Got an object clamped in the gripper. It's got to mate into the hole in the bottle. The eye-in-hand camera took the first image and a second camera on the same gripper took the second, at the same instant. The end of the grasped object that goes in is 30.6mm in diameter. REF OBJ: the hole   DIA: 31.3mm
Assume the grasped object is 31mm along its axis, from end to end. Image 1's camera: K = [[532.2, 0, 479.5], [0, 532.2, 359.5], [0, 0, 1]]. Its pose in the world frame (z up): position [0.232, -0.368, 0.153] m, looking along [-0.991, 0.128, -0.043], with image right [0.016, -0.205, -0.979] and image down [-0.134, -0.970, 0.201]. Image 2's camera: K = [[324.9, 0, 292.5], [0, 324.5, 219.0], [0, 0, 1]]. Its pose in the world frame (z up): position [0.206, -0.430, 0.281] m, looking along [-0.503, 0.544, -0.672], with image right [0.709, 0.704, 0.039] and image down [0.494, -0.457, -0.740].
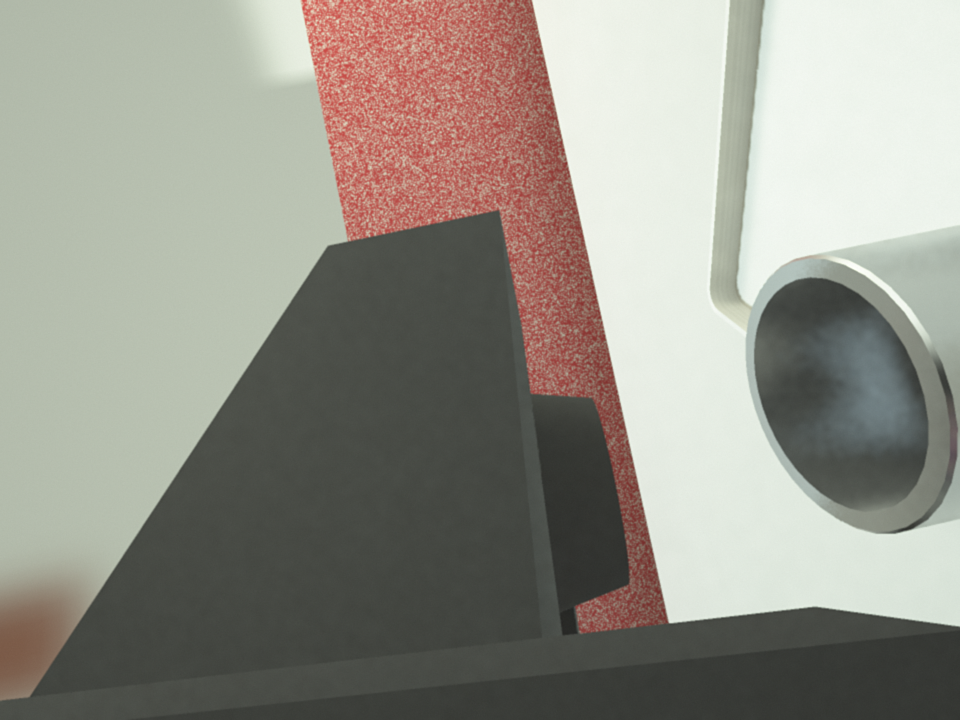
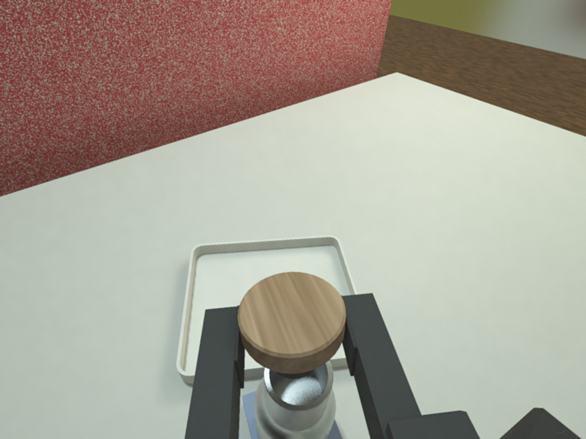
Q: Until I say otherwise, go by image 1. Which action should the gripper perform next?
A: Tilt the object's back end 4° toward the bottom of the picture and 8° to the near side, pivoting on its leading end. Shift the object 6 mm toward the top of the picture. Then slide it straight in.
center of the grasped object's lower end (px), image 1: (607, 487)
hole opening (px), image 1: (822, 393)
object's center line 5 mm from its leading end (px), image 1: (569, 492)
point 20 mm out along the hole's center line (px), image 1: (679, 424)
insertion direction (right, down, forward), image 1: [0.98, -0.20, 0.04]
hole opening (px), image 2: (298, 373)
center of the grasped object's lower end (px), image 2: (294, 354)
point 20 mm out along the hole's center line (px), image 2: (300, 355)
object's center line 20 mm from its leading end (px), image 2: (292, 325)
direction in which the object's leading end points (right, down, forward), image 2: [0.03, 0.83, 0.56]
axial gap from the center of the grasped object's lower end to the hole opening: 31 mm
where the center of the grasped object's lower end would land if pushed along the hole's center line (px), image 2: (291, 382)
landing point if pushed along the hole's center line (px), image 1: (839, 436)
